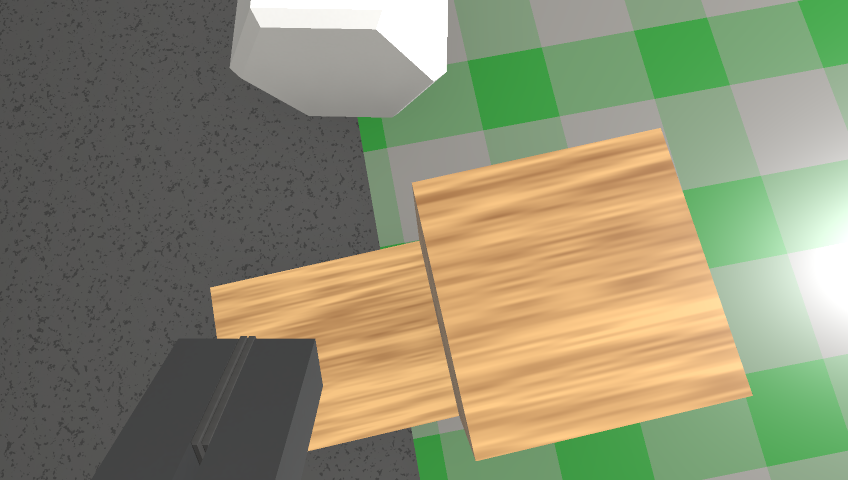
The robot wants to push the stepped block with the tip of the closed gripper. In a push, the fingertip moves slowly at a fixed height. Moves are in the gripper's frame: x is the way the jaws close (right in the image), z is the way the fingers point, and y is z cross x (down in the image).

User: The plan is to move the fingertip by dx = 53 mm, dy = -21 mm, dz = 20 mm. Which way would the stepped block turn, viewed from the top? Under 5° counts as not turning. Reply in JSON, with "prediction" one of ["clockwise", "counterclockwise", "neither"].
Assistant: {"prediction": "clockwise"}

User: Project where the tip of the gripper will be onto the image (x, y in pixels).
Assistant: (523, 214)

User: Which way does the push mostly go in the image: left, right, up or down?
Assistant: right

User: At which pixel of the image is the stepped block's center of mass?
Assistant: (495, 309)

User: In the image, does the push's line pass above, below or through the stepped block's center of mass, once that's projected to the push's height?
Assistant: Above it

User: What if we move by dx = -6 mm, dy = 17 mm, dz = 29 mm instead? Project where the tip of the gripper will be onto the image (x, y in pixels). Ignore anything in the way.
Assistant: (277, 324)
